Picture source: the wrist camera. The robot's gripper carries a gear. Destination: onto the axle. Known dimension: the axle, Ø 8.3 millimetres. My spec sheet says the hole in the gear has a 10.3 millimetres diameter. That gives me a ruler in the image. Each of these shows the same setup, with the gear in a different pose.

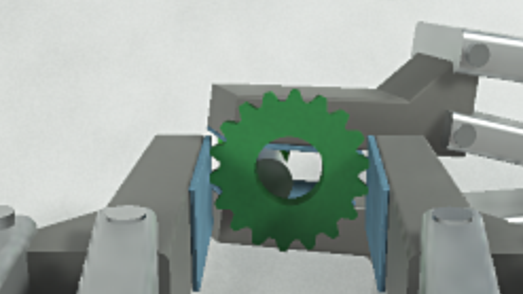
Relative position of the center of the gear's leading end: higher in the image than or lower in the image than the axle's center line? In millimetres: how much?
3.5 mm higher
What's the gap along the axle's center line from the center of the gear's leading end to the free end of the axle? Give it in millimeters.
Hard to tell when looking along the axis: probably 0 to 17 mm. A look from the side would settle it.

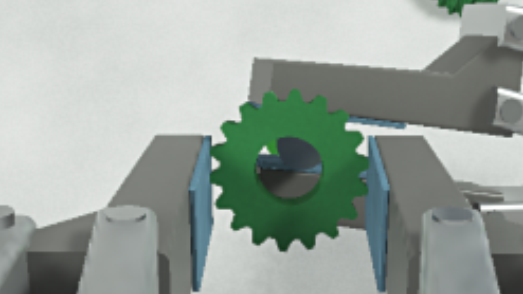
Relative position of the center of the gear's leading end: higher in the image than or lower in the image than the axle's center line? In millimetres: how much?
3.5 mm lower
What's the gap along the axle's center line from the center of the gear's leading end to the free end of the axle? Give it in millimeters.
Hard to tell when looking along the axis: probably 0 to 13 mm. A look from the side would settle it.

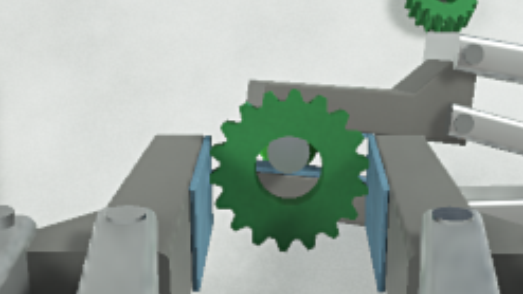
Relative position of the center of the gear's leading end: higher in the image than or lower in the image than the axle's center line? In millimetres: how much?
0.3 mm higher
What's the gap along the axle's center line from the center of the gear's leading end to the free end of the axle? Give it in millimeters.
Hard to tell when looking along the axis: probably 31 to 51 mm. A look from the side would settle it.

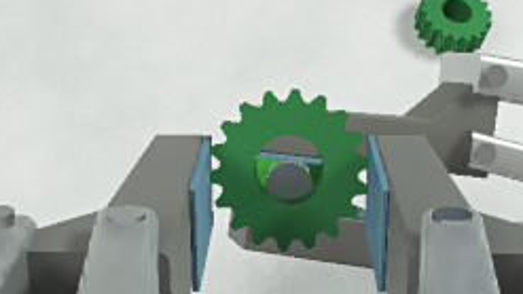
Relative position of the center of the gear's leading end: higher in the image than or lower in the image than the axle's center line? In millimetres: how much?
4.2 mm higher
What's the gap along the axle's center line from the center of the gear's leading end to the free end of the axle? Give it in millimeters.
Hard to tell when looking along the axis: probably 8 to 26 mm. A look from the side would settle it.

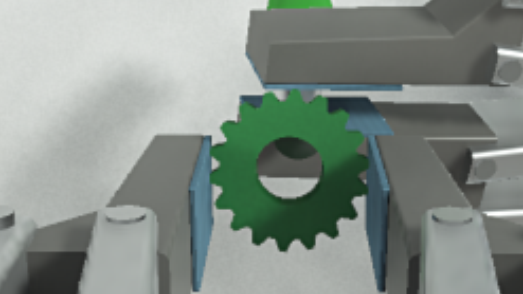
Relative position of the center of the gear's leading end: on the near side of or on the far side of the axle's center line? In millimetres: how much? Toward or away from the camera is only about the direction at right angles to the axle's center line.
2.6 mm to the far side
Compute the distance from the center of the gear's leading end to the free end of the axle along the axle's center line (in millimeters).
5.0
